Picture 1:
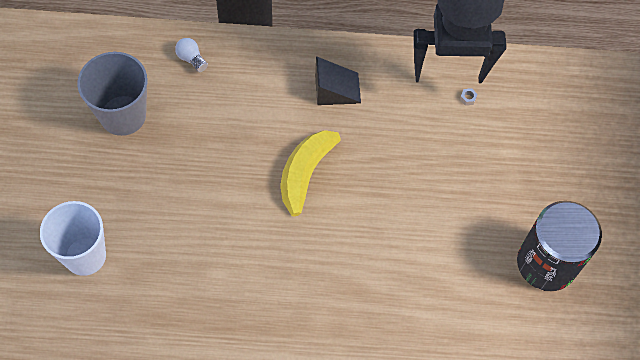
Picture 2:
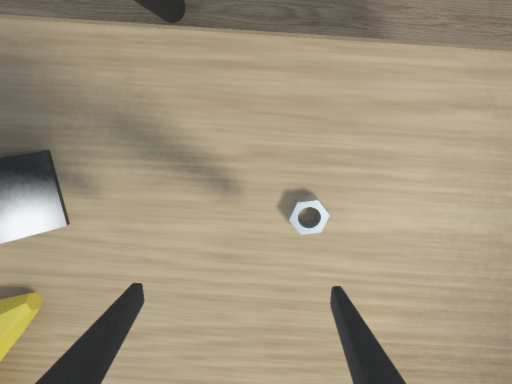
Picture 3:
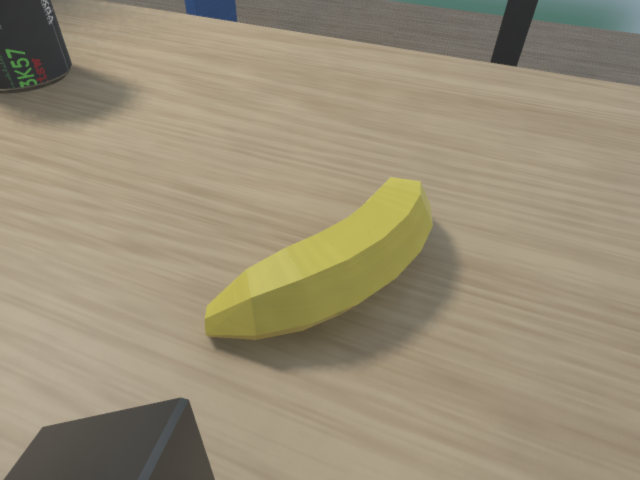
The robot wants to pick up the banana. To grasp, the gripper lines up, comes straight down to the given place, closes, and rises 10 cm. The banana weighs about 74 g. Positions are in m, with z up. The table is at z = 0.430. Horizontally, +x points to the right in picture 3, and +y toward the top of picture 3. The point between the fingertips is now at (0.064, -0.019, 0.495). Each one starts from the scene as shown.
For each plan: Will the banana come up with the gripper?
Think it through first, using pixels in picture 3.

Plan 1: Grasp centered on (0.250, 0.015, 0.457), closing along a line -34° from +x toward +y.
Open fingertips: (250, 200) and (411, 275)
Their height above the table: 0.027 m
Way in: clear.
The fingers overlap it by 0.004 m from their tips.
They meet a corner or a slope.
That's too steep for friction to hold.
Answer: No

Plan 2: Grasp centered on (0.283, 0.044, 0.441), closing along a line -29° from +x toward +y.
Open fingertips: (321, 194) and (470, 247)
Their height above the table: 0.011 m
Way in: clear.
The fingers overlap it by 0.018 m from their tips.
Width at the pads: 0.033 m
Once gripped, the pads press on it head-on.
Weight: about 74 g
Center of mass: (351, 251), 0.033 m horizontally from the middle of where it's gripped
The pads can hold that.
Answer: Yes
